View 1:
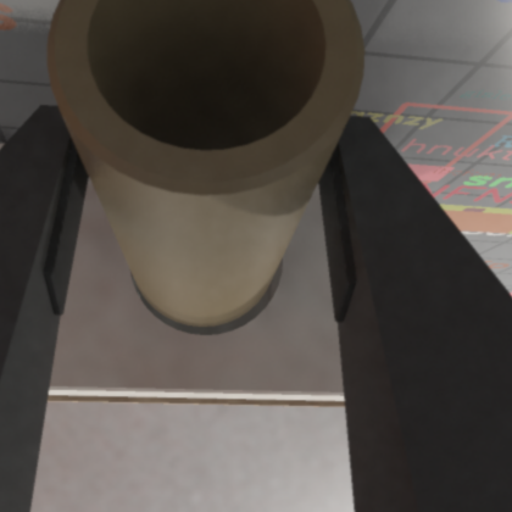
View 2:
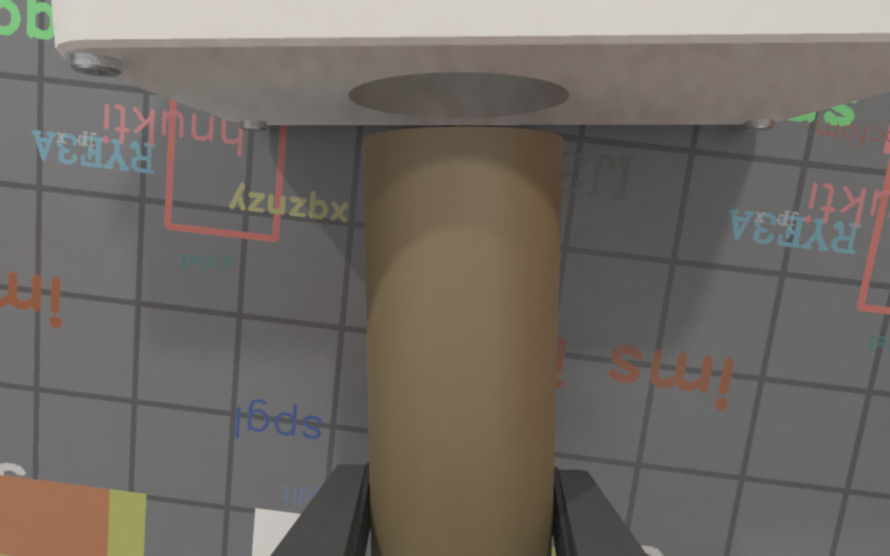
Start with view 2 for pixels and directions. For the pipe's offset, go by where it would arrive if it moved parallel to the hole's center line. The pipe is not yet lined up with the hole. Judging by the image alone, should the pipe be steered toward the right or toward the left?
Toward the left
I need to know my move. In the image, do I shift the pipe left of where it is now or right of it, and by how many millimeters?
Left of it, 0.8 mm
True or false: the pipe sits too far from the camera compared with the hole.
False
